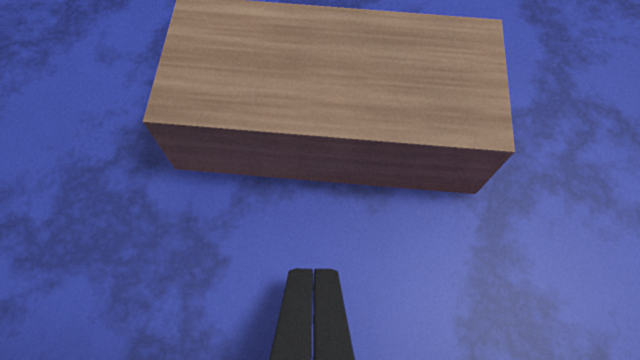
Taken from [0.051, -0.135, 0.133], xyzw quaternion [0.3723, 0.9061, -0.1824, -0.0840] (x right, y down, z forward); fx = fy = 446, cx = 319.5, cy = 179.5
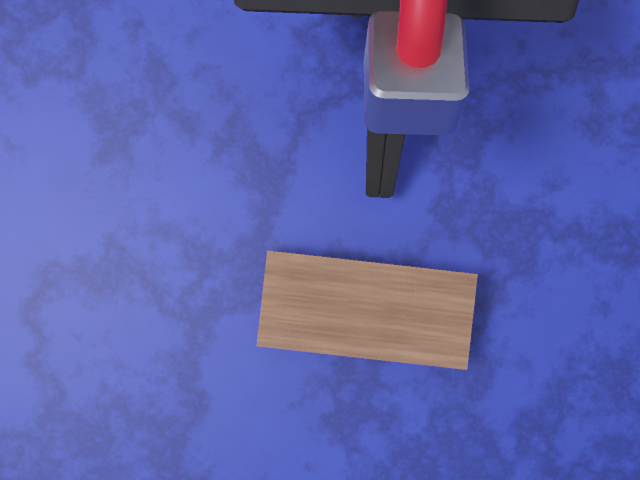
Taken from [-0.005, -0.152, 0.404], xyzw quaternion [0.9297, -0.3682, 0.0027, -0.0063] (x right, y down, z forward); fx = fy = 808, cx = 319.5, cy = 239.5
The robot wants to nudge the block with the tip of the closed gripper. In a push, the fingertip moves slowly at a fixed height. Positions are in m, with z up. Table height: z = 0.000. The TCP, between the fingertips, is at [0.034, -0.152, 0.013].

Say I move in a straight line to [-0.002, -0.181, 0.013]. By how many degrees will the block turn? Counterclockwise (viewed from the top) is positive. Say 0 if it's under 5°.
0
